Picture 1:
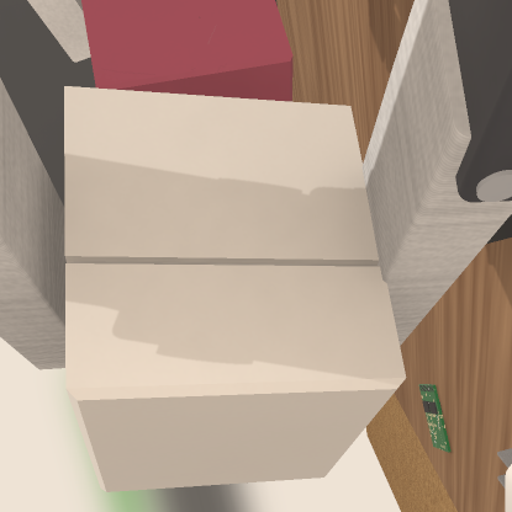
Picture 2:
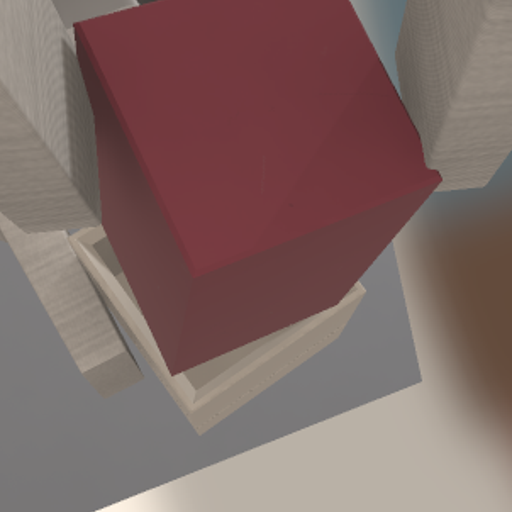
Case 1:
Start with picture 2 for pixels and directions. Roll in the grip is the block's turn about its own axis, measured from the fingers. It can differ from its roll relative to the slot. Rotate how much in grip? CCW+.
-19°

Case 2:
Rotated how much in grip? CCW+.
+19°

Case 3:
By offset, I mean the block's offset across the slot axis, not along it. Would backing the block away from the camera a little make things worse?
No

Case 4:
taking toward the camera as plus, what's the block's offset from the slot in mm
+2.8 mm

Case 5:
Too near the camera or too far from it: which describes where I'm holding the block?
Too near the camera.

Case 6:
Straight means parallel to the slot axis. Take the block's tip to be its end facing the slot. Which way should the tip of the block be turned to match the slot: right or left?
Right

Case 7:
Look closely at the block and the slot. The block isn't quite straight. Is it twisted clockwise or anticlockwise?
clockwise

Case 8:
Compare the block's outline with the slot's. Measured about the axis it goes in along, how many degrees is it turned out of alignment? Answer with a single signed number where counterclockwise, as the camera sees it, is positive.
-10 degrees
